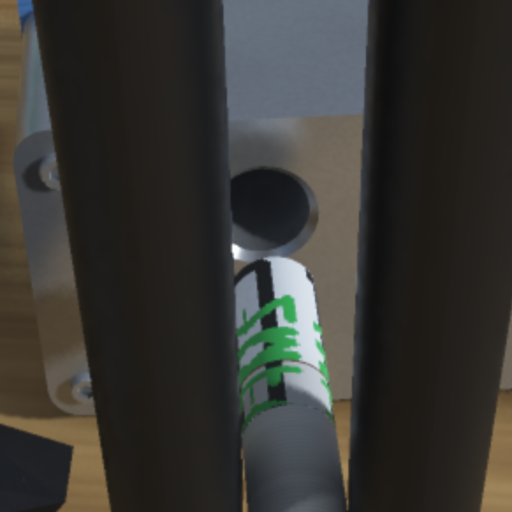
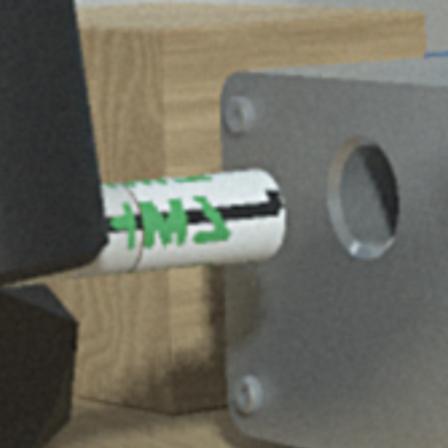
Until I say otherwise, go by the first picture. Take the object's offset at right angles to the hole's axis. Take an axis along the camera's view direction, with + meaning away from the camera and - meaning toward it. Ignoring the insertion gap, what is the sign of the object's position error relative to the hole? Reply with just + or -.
+
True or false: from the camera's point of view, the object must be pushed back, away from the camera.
False
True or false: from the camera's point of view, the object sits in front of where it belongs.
False
